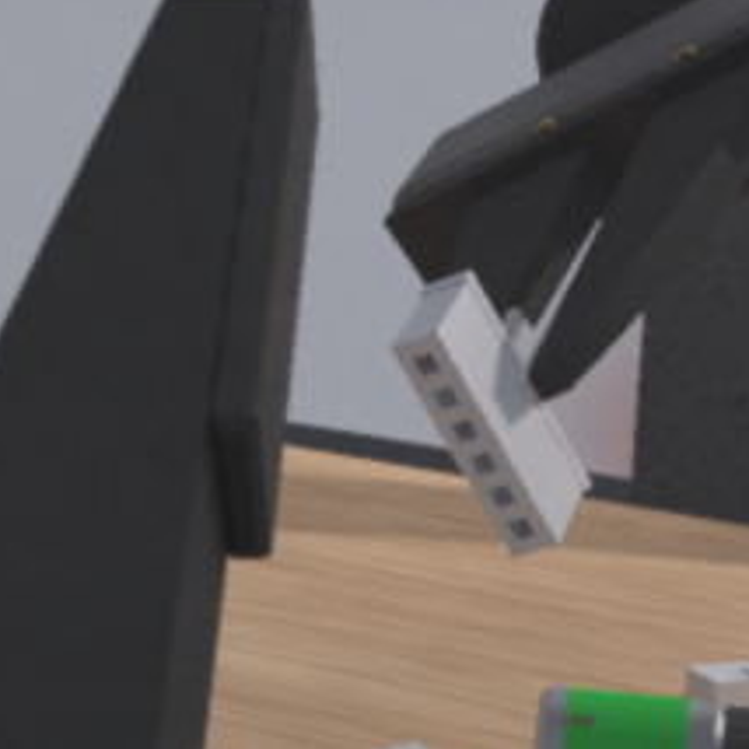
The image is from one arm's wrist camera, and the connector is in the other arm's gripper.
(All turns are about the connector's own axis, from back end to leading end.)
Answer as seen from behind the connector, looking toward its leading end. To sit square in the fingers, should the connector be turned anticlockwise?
No
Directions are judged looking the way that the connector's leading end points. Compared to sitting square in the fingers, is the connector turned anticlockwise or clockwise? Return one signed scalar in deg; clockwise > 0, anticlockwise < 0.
-5
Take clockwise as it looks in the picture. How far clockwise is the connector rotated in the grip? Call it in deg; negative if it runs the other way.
5
